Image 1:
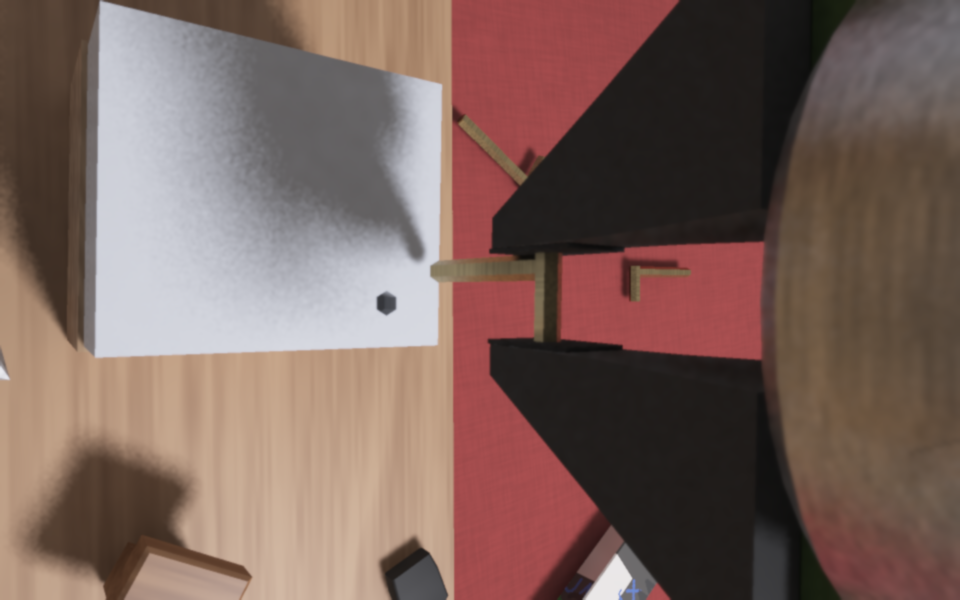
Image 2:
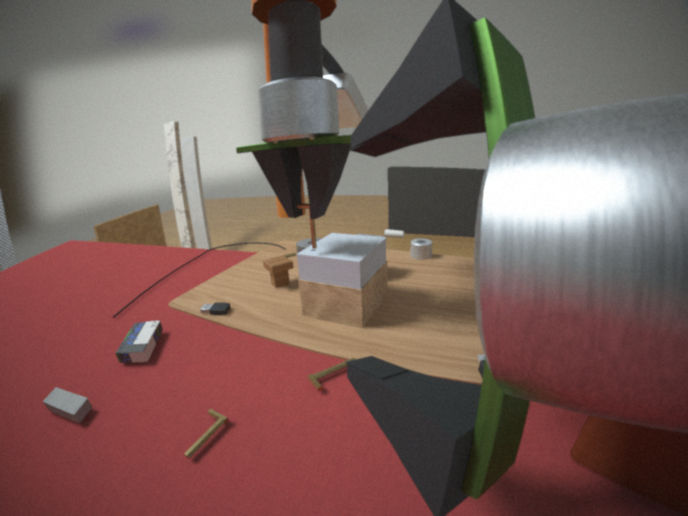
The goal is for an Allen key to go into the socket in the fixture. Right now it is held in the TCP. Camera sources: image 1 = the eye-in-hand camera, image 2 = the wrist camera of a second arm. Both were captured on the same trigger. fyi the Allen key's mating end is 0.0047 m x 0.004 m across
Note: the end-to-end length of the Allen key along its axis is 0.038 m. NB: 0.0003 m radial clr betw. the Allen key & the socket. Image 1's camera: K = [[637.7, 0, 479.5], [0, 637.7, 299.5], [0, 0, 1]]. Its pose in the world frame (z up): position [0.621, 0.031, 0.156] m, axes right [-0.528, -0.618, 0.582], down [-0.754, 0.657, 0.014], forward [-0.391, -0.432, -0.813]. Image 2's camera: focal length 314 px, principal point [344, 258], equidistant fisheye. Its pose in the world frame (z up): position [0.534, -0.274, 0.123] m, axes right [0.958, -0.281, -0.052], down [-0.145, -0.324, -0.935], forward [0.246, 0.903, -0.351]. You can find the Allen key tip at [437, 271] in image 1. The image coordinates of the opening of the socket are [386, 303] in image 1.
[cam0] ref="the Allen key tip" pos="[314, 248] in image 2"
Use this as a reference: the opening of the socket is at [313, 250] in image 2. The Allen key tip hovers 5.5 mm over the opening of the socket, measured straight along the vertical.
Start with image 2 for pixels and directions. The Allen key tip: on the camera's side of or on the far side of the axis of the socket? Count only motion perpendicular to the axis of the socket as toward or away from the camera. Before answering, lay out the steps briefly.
Image 2: tip at [314, 248], socket at [313, 250]
Image 1: tip at [437, 271], socket at [386, 303]
Let g be the gap along the axis, d the offset away from image 2's camera, and s the offset to the right in image 2
s ≈ 1.1 mm
In image 2 it looks 1.5 mm out along the axis: 0.95 g + 0.32 d = 1.5
In image 1 it looks 10.5 mm out along the axis: 0.46 g - 0.74 d - 0.49 s = 10.5
Solving: g = 5.5 mm, d = -11.5 mm
Answer: Camera's side
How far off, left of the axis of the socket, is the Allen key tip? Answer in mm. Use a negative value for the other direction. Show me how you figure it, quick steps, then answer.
Tip at [314, 248], socket at [313, 250]
Gap along the axis ≈ 5.5 mm
Pushed straight in, it lands at [315, 254]
Its miss has a component of 1.2 px right
Scale that way ≈ 1.15 px/mm
Offset = 1.2 / 1.15 = 1.0 mm
Answer: -1.0
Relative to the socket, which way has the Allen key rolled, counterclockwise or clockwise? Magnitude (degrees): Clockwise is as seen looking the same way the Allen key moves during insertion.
0°
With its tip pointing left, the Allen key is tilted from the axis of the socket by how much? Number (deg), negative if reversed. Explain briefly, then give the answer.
Tip at [314, 248]
20 mm back along its center line: [312, 225]
If it were straight, that would be at [312, 225]
The difference has a component of 0.0 px left
At about 1.21 px/mm, that's 0.0 / 1.21 = 0.0 mm
Its rear end leans asin(0.0 / 20) = 0° that way
Answer: 0
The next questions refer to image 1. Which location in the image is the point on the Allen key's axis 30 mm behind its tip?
[526, 267]
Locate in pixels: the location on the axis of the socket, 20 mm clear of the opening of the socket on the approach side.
[435, 305]
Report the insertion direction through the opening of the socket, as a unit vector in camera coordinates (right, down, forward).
[-0.58, -0.01, 0.81]
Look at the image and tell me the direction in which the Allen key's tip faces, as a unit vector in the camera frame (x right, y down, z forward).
[-0.58, -0.02, 0.81]
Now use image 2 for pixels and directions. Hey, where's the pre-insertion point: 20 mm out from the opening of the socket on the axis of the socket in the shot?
[311, 228]
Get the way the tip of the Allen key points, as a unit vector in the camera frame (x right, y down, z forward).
[0.05, 0.94, 0.35]
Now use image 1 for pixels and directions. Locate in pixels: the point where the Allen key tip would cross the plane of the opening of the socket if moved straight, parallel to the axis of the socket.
[424, 272]
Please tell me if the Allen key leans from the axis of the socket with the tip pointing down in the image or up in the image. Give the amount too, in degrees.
0°
